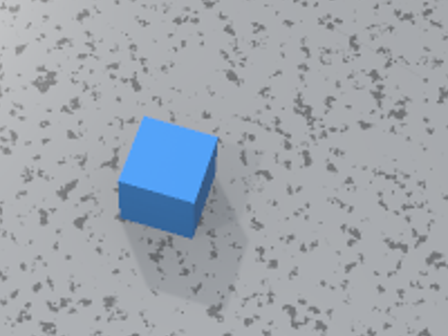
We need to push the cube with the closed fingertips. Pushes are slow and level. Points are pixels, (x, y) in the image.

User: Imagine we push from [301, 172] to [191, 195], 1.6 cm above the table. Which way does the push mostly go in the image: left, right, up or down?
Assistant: left

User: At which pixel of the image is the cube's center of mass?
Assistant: [168, 177]

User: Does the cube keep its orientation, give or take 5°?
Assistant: No
